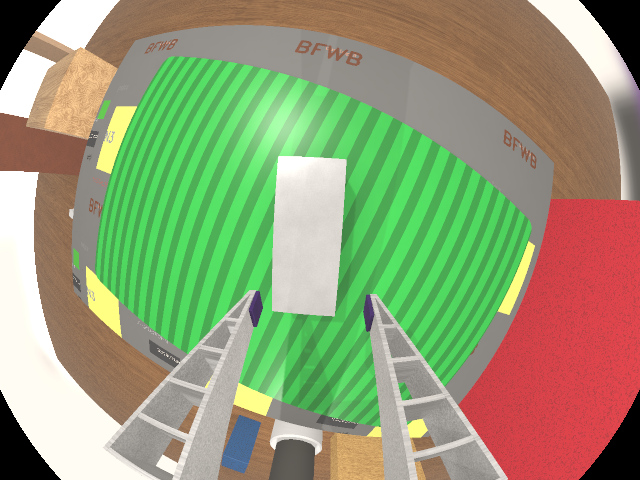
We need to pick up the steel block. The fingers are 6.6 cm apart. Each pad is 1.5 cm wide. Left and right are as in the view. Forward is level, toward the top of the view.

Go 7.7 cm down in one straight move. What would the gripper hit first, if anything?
The steel block
